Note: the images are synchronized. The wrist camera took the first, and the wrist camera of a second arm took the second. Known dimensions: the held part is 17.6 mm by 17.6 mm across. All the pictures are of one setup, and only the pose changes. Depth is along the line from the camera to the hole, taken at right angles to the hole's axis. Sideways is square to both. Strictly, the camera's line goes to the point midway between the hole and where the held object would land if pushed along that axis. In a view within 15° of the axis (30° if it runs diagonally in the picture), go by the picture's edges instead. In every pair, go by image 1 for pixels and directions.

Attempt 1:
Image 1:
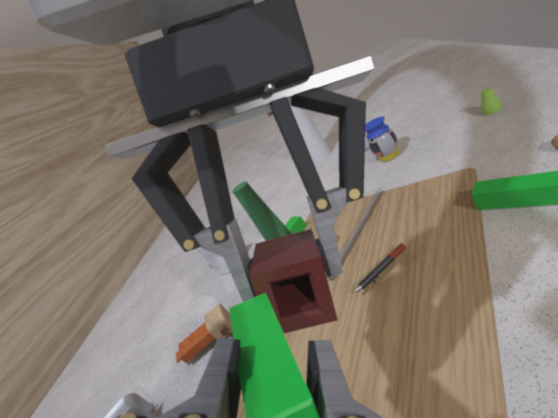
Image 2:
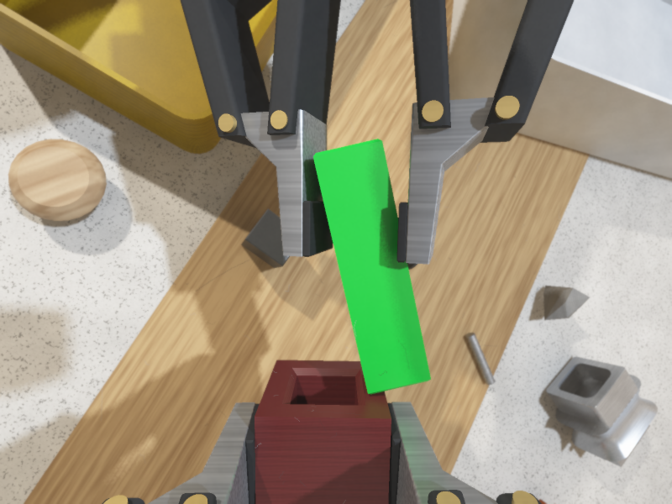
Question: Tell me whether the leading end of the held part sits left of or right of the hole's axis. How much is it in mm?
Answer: left, 18.7 mm
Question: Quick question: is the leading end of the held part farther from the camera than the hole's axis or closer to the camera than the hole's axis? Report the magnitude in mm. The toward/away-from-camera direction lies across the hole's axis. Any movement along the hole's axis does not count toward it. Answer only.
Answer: farther, 8.0 mm
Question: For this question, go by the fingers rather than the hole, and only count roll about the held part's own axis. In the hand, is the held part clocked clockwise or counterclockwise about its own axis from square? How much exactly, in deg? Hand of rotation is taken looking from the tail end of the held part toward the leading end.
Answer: counterclockwise, 19.2°
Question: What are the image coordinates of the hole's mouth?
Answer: (294, 298)
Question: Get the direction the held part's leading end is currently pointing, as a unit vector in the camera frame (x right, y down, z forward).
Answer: [-0.23, -0.16, 0.96]
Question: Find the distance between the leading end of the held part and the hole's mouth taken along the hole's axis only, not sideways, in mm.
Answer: 2.5 mm

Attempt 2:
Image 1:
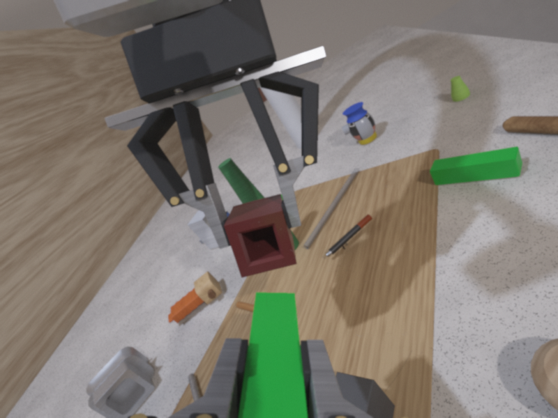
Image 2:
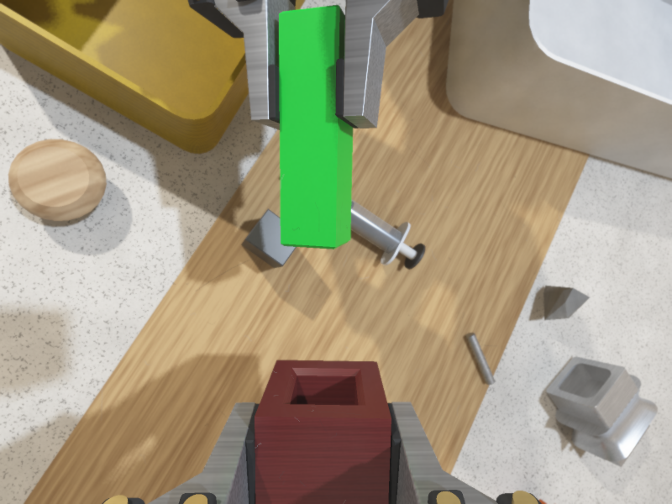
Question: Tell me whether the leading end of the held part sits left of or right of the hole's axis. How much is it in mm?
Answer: right, 8.6 mm
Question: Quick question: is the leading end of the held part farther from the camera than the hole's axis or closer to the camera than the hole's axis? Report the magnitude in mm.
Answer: farther, 14.7 mm
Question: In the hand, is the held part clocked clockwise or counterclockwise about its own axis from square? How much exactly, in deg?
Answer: 0.0°
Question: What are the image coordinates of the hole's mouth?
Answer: (261, 245)
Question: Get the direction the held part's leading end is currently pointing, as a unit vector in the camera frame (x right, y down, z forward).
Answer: [0.00, -0.24, 0.97]
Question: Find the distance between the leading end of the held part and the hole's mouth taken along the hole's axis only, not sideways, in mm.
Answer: 39.2 mm

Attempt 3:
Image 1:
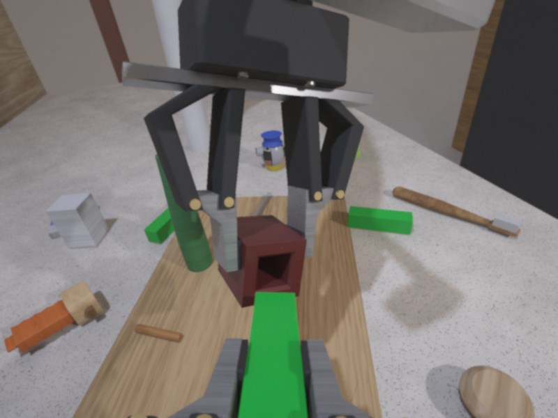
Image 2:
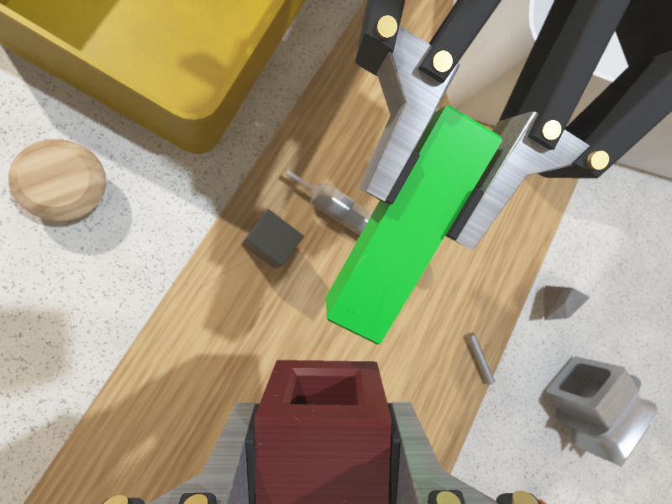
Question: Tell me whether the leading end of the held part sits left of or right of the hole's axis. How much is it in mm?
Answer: left, 11.0 mm
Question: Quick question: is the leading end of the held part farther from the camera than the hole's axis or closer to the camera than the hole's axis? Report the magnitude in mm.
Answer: farther, 2.2 mm
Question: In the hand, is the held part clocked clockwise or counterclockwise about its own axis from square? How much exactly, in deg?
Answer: 0.0°
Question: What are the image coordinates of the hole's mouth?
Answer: (275, 273)
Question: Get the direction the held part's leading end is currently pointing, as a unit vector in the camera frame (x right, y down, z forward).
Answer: [0.00, -0.24, 0.97]
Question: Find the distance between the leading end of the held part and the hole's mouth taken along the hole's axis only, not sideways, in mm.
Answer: 16.2 mm

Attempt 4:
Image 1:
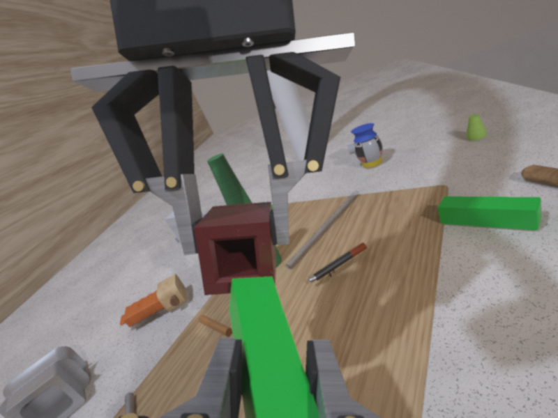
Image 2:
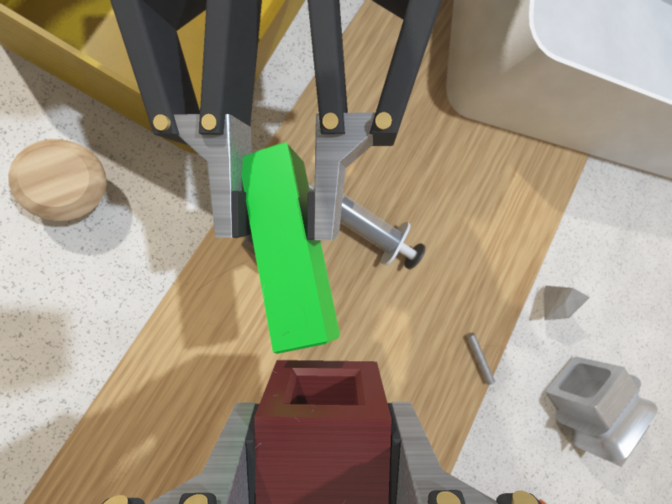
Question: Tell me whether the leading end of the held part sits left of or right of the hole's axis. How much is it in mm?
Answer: right, 9.7 mm
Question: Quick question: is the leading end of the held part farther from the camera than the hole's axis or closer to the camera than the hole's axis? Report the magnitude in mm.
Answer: farther, 10.4 mm
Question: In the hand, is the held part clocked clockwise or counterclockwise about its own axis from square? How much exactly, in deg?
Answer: clockwise, 8.0°
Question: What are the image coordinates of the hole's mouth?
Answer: (235, 259)
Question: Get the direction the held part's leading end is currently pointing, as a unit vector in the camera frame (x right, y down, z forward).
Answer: [-0.25, -0.49, 0.84]
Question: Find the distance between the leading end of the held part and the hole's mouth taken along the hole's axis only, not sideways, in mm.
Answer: 6.5 mm

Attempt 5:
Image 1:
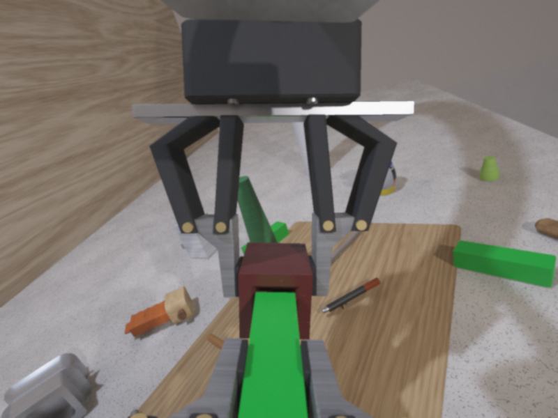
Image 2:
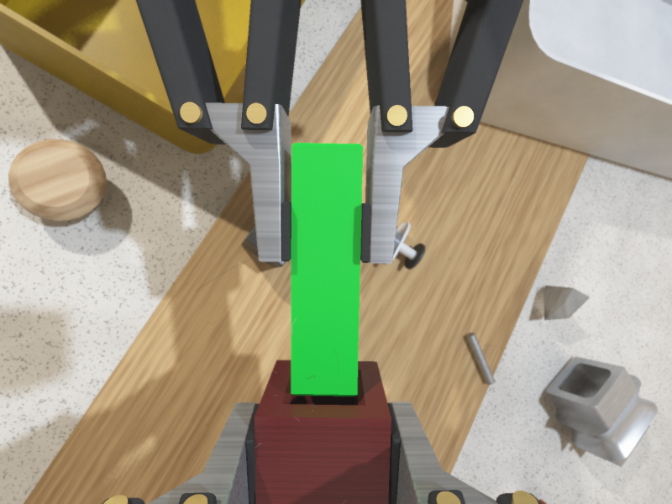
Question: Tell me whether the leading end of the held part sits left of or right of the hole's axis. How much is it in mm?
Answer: 0.0 mm
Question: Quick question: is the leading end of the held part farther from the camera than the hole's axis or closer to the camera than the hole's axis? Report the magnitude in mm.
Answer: 0.0 mm
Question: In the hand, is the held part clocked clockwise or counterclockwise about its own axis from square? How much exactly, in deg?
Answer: 0.0°
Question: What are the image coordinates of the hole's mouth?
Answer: (275, 307)
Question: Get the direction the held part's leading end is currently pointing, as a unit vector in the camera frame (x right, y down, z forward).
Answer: [0.00, -0.24, 0.97]
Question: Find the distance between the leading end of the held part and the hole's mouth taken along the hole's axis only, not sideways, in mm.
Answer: 0.9 mm

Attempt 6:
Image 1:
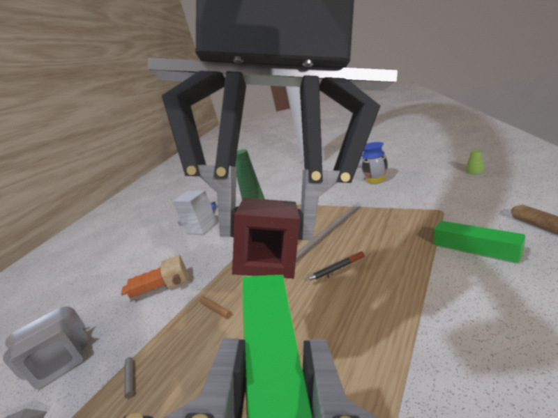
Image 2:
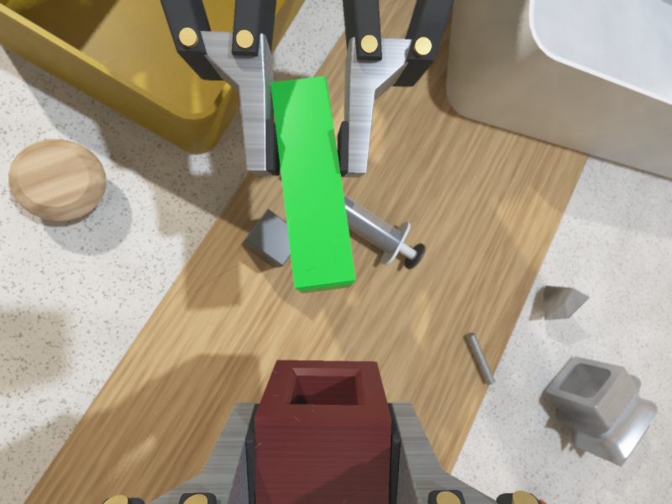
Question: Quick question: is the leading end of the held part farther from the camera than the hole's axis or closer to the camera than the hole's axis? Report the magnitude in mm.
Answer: farther, 9.8 mm
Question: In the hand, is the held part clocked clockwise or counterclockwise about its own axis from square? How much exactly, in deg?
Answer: clockwise, 2.6°
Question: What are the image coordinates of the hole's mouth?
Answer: (265, 247)
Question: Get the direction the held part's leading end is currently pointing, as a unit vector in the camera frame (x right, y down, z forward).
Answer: [-0.13, -0.52, 0.85]
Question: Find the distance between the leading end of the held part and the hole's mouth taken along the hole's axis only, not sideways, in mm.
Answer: 26.2 mm
